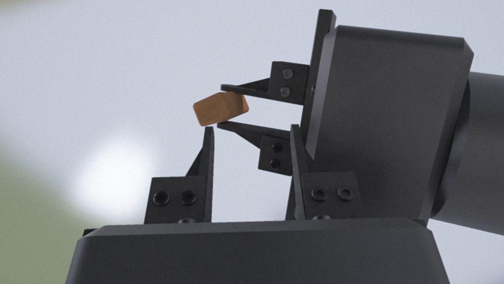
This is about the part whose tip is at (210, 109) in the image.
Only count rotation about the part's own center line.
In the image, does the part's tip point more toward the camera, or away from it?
Toward

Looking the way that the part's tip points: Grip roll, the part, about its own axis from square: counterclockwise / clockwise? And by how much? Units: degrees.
Clockwise, 31 deg
